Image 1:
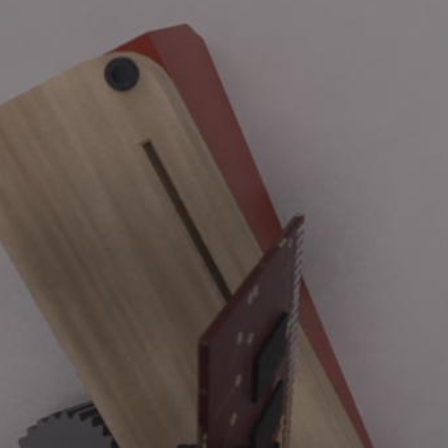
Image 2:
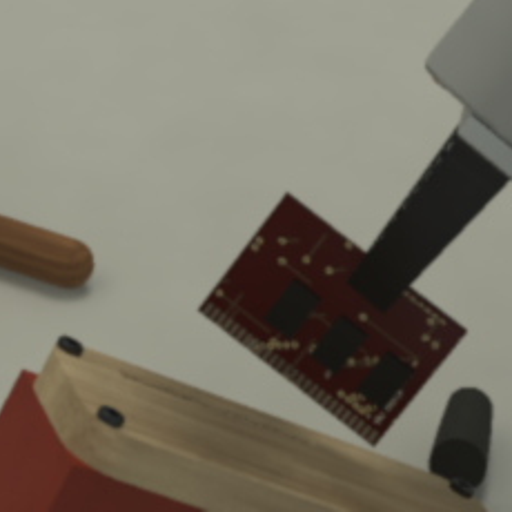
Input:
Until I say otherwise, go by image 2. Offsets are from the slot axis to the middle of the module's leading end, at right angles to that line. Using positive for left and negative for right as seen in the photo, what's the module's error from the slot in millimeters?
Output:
-10.6 mm
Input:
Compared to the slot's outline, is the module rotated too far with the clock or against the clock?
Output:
with
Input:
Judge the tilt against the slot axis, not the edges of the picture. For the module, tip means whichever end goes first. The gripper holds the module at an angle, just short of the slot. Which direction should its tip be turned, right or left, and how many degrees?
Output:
Right, 8 degrees
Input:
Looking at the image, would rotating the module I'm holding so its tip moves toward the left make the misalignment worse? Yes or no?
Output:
Yes
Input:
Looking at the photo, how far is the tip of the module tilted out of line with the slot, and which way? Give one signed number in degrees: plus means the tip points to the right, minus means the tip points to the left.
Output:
-8°
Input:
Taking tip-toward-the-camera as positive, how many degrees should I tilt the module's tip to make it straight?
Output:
16 degrees
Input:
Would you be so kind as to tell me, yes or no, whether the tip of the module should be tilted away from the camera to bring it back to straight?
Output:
No
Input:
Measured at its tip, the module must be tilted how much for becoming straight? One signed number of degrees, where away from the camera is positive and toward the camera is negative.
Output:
-16°
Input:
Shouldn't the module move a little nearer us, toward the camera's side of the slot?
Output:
Yes
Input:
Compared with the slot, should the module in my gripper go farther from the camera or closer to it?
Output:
It should go closer to the camera.
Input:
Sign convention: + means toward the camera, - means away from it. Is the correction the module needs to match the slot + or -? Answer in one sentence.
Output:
The correction is +.
